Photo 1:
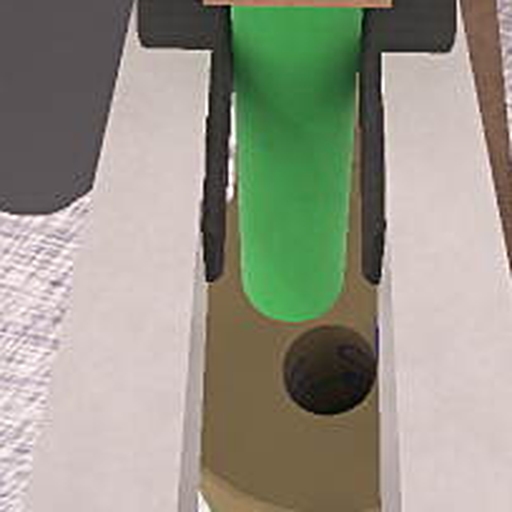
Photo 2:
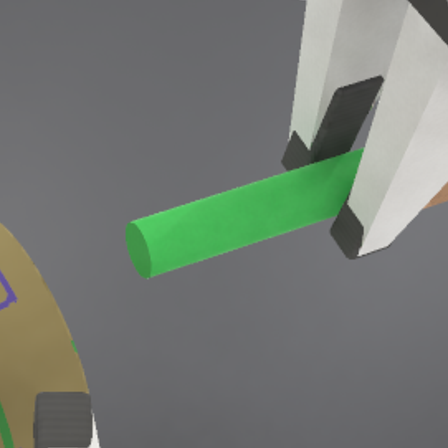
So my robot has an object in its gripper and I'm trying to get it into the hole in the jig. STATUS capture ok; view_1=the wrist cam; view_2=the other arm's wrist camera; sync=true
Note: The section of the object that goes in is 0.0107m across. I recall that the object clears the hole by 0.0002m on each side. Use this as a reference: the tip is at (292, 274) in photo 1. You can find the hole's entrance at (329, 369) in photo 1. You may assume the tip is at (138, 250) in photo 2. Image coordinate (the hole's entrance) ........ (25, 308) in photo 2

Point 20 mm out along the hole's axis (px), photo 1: (307, 290)
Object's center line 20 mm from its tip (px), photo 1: (294, 177)
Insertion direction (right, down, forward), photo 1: [0.14, 0.65, 0.74]
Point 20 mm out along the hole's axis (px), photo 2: (122, 262)
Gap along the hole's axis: 23.9 mm
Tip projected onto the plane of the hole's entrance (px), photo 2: (23, 304)
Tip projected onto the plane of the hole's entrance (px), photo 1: (320, 369)
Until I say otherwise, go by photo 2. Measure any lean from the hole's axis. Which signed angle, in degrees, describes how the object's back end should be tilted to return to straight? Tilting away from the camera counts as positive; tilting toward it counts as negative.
+4°
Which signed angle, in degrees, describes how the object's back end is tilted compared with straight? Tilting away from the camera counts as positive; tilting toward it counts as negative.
-4°
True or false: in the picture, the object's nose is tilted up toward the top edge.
True
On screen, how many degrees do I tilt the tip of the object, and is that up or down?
7°, down
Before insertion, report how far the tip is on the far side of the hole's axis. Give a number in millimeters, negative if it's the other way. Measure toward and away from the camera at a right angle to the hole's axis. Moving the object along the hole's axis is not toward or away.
+0.5
